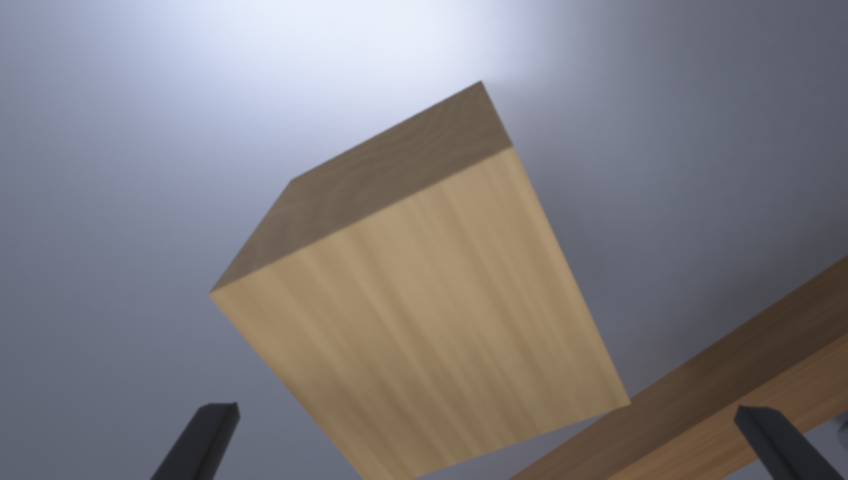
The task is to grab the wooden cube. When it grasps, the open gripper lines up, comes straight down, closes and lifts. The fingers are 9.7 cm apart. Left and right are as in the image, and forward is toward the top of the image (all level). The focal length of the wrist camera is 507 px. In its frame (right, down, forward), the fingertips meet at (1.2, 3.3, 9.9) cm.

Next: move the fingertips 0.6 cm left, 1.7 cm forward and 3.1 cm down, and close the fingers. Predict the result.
It's held firmly, and lifts cleanly.

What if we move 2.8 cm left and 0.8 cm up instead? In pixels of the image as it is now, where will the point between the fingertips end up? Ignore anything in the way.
(333, 440)

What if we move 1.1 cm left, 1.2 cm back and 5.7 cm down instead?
(431, 298)

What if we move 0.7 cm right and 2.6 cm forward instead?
(536, 302)

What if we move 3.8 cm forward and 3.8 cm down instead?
(479, 162)
